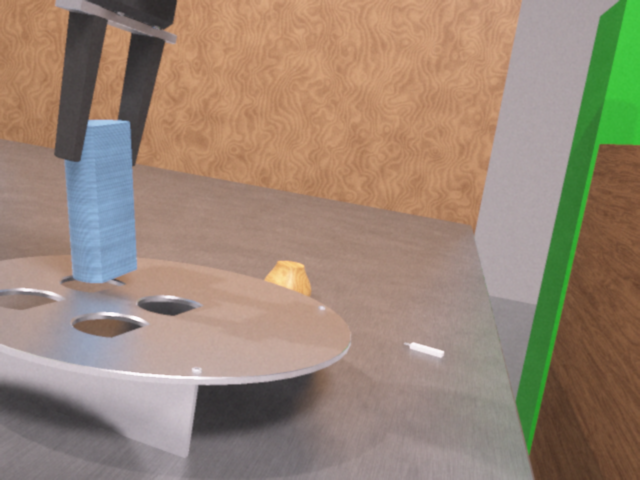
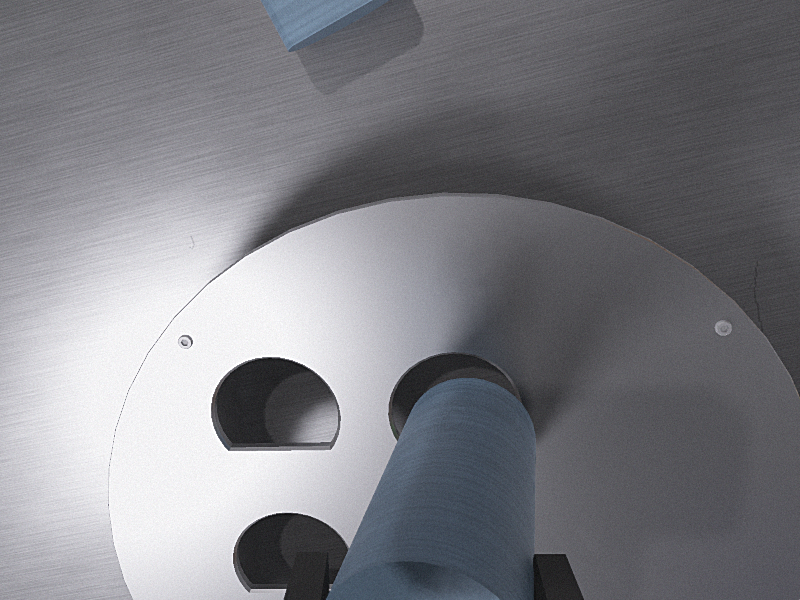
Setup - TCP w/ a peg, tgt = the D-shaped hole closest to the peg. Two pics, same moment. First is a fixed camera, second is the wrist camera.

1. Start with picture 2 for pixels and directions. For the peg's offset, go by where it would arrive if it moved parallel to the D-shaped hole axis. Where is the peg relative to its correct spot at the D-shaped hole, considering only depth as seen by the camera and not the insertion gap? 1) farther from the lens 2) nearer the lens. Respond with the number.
1

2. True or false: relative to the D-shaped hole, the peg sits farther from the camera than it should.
True

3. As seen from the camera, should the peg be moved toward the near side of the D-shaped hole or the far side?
near

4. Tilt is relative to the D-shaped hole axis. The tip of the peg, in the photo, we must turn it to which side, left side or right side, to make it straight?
left

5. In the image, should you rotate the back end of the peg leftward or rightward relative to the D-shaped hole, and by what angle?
Rightward, 8°

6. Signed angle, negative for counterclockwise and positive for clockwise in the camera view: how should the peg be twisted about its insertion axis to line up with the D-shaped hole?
-3°

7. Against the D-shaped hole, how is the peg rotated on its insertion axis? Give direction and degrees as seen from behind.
Clockwise 3°

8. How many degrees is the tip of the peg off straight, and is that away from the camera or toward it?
6°, away from the camera

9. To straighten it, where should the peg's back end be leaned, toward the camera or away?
It should be leaned away from the camera.

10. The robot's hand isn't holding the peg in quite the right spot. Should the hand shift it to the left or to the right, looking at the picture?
It should shift it to the left.
